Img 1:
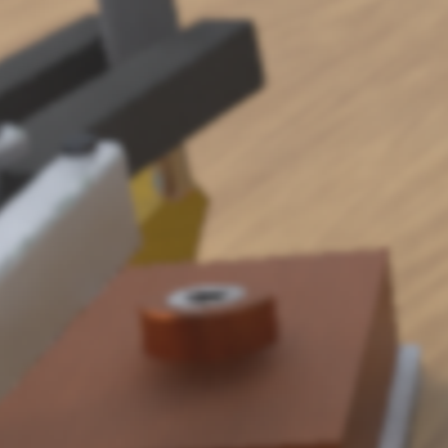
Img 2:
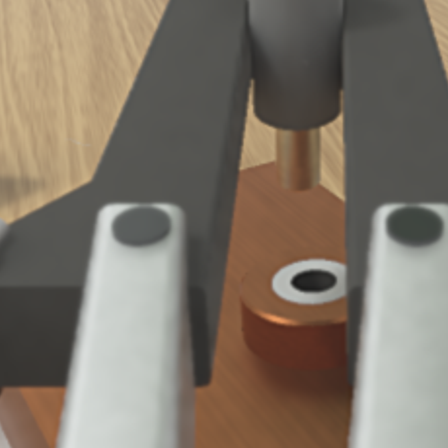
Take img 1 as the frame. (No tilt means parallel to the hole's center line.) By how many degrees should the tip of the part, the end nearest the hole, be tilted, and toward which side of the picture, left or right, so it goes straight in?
4° to the left

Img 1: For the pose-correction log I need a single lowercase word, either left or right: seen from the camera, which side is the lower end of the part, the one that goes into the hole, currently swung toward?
right

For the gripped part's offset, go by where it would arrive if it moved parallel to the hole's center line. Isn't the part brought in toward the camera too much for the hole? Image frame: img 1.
Yes

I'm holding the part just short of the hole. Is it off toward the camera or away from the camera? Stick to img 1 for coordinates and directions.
It's off toward the camera.

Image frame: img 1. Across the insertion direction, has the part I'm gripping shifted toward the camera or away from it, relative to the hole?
It has shifted toward the camera.

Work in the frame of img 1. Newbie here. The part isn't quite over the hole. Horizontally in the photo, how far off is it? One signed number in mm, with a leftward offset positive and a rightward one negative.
+3 mm

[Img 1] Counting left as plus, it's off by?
3 mm

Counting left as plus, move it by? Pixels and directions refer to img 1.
-3 mm

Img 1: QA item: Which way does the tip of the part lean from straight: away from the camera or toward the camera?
The tip leans 9° away from the camera.

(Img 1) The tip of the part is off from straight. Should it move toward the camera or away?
toward
